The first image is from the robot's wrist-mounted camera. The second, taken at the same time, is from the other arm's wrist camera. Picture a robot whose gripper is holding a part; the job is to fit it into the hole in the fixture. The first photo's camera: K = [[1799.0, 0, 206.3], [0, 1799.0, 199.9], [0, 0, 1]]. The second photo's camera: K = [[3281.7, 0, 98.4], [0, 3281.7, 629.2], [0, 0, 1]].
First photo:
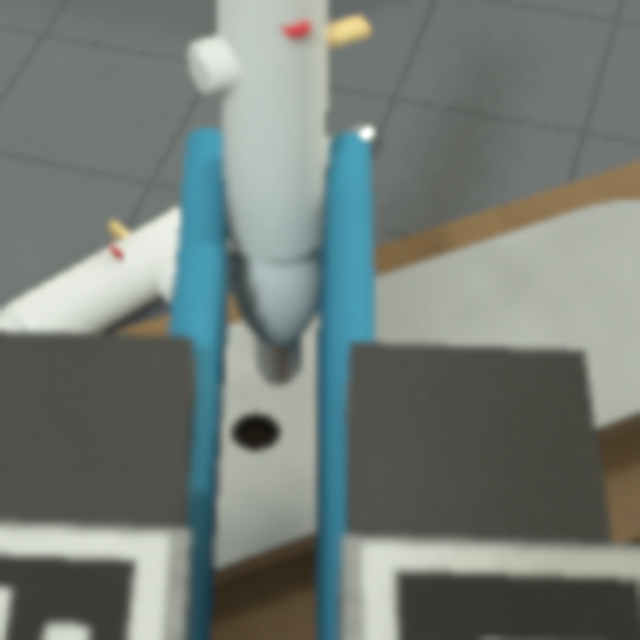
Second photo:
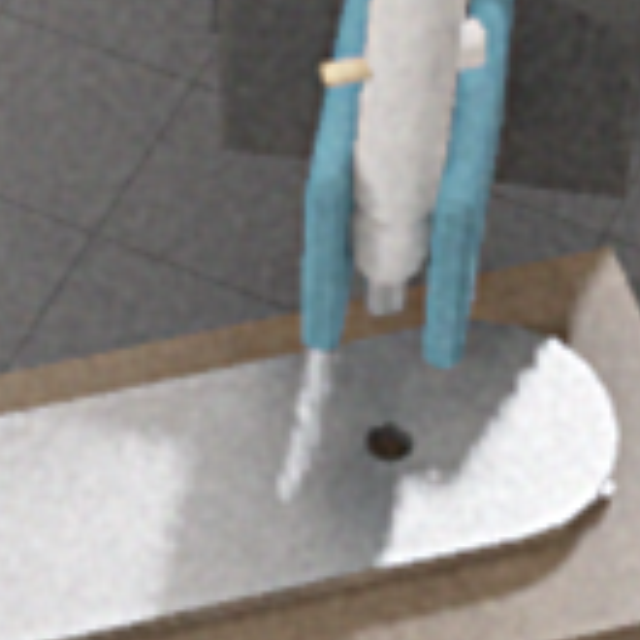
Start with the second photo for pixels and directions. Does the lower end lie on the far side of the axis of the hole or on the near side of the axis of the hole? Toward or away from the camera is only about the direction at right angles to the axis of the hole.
far side
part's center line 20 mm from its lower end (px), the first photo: (274, 164)
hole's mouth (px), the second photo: (389, 442)

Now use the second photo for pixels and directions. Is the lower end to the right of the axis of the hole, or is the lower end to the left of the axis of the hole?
left

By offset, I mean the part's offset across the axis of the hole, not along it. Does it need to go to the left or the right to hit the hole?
right

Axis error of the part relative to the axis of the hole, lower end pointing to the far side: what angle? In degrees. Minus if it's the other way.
1
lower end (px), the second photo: (382, 304)
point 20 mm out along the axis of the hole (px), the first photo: (251, 251)
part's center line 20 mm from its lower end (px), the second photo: (402, 141)

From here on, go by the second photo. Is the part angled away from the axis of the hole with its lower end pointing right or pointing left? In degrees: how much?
0 deg
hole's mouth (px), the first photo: (255, 431)
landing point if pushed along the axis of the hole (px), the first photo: (280, 477)
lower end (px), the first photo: (279, 374)
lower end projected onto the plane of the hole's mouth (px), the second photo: (372, 394)
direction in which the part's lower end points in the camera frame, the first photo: [0.04, 0.76, 0.65]
